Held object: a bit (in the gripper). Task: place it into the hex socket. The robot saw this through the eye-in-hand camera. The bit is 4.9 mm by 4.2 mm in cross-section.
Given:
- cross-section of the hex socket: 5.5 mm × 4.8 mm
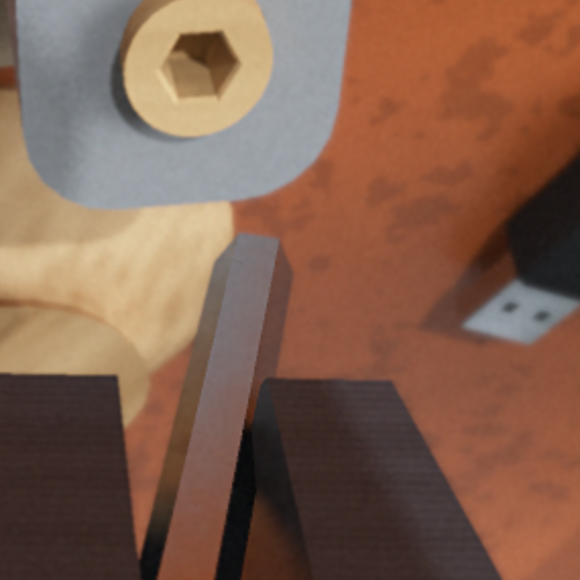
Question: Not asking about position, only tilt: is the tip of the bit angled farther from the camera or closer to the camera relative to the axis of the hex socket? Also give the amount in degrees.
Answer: Farther, 12°
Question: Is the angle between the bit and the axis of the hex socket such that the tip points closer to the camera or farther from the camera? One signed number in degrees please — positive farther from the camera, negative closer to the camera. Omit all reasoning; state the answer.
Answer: 12
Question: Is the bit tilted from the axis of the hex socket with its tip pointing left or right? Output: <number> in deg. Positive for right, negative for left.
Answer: 13
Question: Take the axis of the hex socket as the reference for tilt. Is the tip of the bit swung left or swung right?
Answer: It's swung right.
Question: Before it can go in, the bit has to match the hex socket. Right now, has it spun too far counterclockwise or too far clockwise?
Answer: clockwise
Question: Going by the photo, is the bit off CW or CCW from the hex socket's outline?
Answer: It's off 5° CW.
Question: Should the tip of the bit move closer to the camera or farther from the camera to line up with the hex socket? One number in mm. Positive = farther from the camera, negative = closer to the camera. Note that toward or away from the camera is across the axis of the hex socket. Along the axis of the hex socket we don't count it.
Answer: -0.1
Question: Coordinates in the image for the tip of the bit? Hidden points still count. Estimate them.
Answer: (254, 265)
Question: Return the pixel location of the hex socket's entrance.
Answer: (198, 67)
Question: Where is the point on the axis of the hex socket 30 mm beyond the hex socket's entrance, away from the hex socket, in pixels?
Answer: (271, 333)
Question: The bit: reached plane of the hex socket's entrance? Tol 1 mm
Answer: No
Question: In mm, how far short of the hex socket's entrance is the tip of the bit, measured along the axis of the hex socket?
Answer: 23.2 mm
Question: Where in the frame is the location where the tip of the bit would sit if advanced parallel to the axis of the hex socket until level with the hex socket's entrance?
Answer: (200, 69)
